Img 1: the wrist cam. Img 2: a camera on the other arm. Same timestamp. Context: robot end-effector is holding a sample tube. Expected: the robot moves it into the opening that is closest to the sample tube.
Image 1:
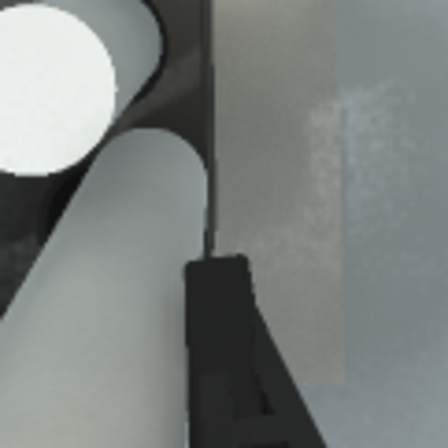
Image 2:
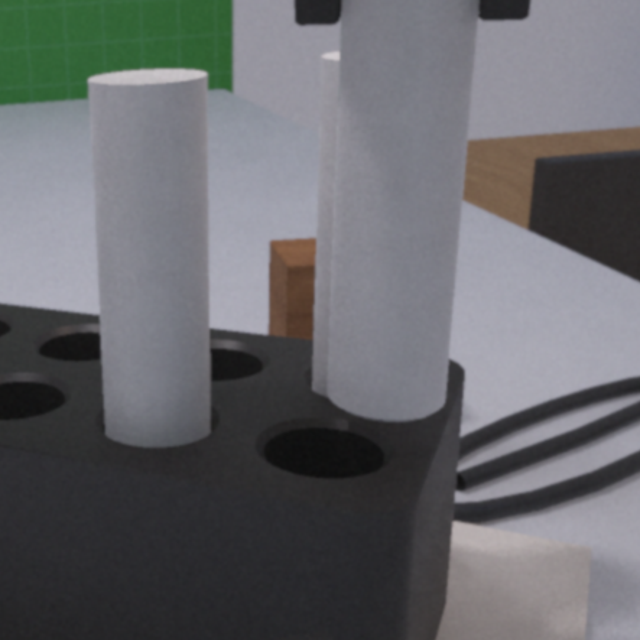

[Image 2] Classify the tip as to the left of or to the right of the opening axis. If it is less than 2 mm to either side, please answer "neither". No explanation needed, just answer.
right
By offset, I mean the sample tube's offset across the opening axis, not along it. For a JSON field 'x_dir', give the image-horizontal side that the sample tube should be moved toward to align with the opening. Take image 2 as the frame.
left
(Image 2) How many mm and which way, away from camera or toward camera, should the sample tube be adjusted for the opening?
7 mm toward the camera.
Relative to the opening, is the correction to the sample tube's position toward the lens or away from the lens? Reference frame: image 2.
Toward the lens
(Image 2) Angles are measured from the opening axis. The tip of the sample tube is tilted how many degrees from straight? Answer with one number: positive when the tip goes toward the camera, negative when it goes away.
-1.7°
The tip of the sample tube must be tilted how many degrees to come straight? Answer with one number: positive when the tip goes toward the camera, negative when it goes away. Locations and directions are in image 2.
+1.7°
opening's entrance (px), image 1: (104, 226)
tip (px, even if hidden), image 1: (148, 186)
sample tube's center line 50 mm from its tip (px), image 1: (121, 270)
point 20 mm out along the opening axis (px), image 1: (89, 255)
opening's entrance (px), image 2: (323, 446)
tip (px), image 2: (385, 398)
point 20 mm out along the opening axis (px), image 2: (326, 351)
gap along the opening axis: 8 mm
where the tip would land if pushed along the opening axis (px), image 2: (383, 433)
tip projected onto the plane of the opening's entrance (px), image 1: (152, 177)
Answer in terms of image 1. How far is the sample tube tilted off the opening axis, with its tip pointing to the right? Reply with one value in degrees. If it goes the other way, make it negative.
-0.6
